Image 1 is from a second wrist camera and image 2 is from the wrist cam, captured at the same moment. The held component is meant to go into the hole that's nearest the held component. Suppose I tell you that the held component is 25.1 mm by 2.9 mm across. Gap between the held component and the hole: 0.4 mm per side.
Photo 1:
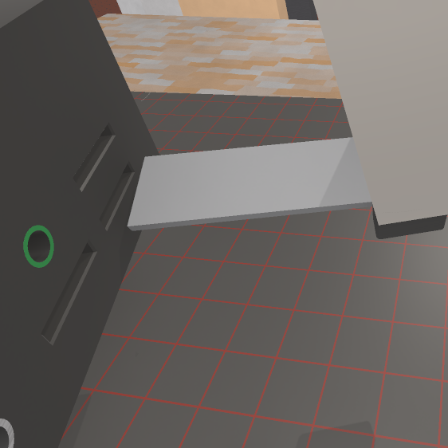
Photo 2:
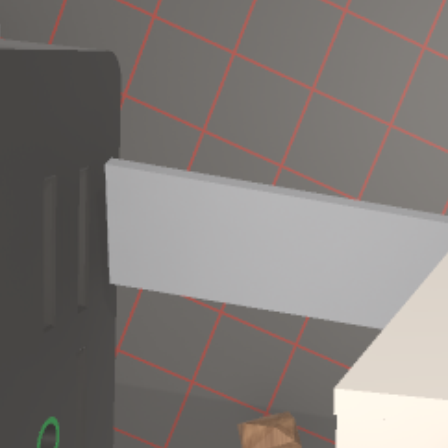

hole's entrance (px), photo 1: (118, 193)
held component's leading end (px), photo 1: (138, 192)
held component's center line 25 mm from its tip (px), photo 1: (220, 184)
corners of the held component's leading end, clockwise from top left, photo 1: (144, 156), (148, 162), (131, 231), (126, 226)
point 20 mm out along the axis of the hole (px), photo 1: (187, 183)
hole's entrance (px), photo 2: (83, 240)
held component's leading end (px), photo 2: (109, 222)
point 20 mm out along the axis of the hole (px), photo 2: (192, 252)
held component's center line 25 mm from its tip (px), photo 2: (243, 244)
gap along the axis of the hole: 3.5 mm
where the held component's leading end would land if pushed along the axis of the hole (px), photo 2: (90, 220)
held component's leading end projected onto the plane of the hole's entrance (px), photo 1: (126, 193)
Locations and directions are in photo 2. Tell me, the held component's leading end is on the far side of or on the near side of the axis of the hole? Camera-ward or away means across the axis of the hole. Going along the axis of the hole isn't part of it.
far side
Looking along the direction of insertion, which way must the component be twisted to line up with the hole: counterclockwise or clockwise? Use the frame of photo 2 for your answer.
clockwise
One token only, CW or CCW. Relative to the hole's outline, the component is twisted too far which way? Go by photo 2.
CCW
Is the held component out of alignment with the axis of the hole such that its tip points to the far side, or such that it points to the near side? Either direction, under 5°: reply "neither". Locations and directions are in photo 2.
neither
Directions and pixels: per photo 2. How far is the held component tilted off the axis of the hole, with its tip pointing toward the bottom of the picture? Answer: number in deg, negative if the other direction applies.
-4
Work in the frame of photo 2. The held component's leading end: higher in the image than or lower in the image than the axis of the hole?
higher
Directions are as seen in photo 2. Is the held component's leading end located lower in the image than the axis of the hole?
no
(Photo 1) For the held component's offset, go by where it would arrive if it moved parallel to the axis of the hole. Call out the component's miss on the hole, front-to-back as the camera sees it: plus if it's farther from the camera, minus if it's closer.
+4.5 mm
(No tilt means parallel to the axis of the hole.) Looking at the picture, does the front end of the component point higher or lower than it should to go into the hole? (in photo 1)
higher
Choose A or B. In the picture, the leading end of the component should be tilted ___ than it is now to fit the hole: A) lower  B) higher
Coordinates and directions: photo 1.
A
